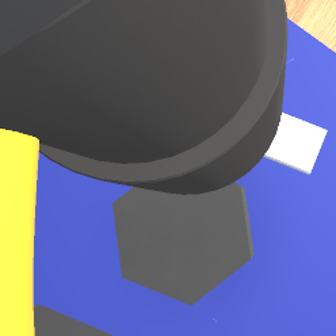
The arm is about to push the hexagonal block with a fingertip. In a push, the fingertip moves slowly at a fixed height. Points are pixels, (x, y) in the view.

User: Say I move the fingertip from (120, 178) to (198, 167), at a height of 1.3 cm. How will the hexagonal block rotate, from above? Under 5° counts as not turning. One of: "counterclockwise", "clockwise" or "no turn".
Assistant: clockwise
